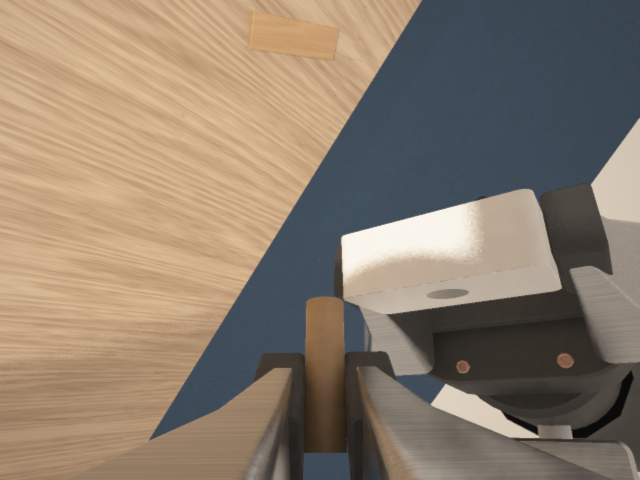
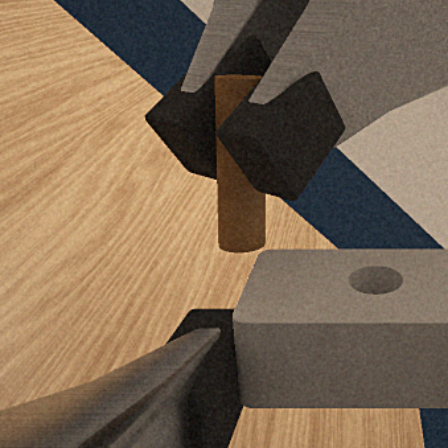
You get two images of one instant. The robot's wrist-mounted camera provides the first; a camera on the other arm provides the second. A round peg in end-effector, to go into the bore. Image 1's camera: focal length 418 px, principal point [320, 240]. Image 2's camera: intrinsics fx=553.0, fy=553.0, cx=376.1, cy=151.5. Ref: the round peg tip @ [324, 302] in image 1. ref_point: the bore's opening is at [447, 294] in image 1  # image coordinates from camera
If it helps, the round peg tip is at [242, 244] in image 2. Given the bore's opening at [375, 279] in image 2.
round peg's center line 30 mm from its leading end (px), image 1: [325, 431]
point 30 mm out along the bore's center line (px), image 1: [464, 426]
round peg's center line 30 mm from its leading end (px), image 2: [240, 99]
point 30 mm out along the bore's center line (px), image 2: [375, 121]
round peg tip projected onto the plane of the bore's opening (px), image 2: [242, 246]
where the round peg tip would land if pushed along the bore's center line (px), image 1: [324, 300]

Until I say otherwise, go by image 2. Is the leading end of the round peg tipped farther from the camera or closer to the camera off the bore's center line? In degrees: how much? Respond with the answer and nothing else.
closer, 5°

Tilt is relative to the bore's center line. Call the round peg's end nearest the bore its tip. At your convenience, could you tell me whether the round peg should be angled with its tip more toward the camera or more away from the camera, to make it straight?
Away

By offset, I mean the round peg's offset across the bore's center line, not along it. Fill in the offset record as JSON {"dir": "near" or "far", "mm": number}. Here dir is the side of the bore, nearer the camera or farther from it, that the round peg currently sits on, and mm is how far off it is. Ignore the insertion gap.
{"dir": "far", "mm": 17}

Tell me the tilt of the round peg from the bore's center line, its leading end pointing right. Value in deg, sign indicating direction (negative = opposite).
-3

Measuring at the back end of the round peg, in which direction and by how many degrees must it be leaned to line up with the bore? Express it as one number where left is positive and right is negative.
+3°

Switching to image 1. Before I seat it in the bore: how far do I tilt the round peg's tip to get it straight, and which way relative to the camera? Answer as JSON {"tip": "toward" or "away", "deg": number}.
{"tip": "toward", "deg": 6}
